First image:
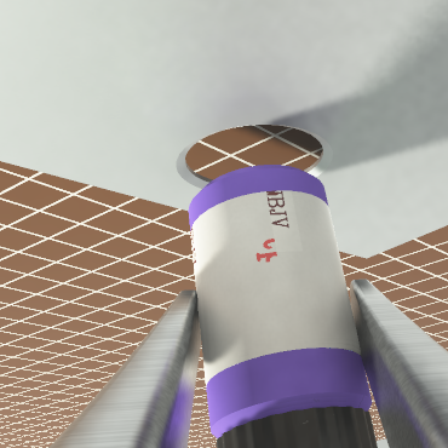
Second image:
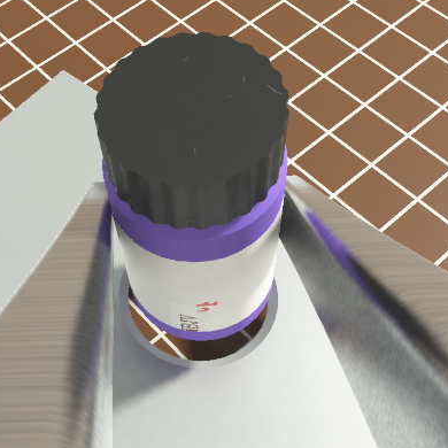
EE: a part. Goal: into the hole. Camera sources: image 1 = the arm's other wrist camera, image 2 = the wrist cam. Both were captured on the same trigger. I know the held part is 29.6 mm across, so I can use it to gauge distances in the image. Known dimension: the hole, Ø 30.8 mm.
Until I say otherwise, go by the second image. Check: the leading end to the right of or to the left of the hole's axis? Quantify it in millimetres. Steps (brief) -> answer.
Leading end at (200, 277), hole at (197, 293)
Gap along the axis ≈ 7.8 mm
Pushed straight in, it lands at (199, 294)
Its miss has a component of 1.5 px to the right
Scale that way ≈ 4.58 px/mm
Offset = 1.5 / 4.58 = 0.3 mm
Final answer: Right, 0.3 mm

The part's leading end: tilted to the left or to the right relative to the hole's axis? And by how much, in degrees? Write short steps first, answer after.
Leading end at (200, 277)
50 mm back along its center line: (192, 139)
If it were straight, that would be at (216, 123)
The difference has a component of 22.2 px to the left
At about 6.49 px/mm, that's 22.2 / 6.49 = 3.4 mm
Its tail end leans asin(3.4 / 50) = 4° that way, so its leading end points to the right
Final answer: Right, 4 deg

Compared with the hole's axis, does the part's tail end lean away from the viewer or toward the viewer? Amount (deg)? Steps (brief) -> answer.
If it were straight, the part would be seen about 29° from end-on
It's seen about 25° from end-on
Its tail end leans 29 - 25 = 4° toward the viewer, so its leading end points away from the viewer
Final answer: Toward, 4 deg

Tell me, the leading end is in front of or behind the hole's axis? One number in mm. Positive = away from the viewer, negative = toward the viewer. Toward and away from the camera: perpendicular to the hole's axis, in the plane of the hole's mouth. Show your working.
The second image: leading end at (200, 277), hole at (197, 293)
The first image: leading end at (255, 194), hole at (254, 162)
Let g be the gap along the axis, d the offset away from the second image's camera, and s the offset to the right in the second image
s ≈ 0.3 mm
In the second image it looks 3.4 mm out along the axis: 0.46 g + 0.89 d = 3.4
In the first image it looks 6.9 mm out along the axis: 0.9 g + 0.43 d - 0.07 s = 6.9
Solving: g = 7.8 mm, d = -0.2 mm
Final answer: -0.2

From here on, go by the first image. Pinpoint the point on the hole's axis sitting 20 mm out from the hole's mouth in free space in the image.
(261, 250)

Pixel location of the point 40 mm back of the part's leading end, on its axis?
(287, 390)

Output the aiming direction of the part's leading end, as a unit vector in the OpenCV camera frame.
[-0.15, -0.76, 0.63]

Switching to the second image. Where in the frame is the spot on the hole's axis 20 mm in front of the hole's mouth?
(202, 246)

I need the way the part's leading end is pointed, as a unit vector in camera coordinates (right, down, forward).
[0.13, 0.49, 0.86]

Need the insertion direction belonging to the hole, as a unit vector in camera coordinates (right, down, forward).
[0.05, 0.54, 0.84]

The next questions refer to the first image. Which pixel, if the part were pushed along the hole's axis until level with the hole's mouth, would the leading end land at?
(253, 161)
